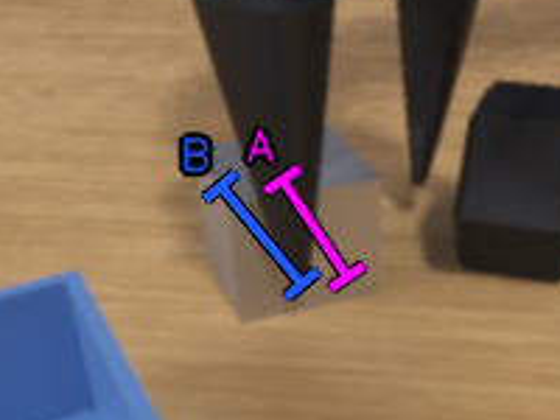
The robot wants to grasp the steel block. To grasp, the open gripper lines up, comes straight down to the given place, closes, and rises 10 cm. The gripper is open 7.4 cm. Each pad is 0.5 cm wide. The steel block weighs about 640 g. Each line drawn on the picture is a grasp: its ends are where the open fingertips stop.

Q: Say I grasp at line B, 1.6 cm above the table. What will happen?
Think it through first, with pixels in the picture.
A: Open fingertips: (220, 186) and (301, 284)
Way in: clear.
The fingers overlap it by 2.4 cm from their tips.
Width at the pads: 4.4 cm
Once gripped, the pads press on it about 5° from head-on.
Weight: about 640 g
Center of mass: (287, 220), 0.8 cm horizontally from the middle of where it's gripped
The pads can hold that.
Answer: It's held firmly, and lifts cleanly.
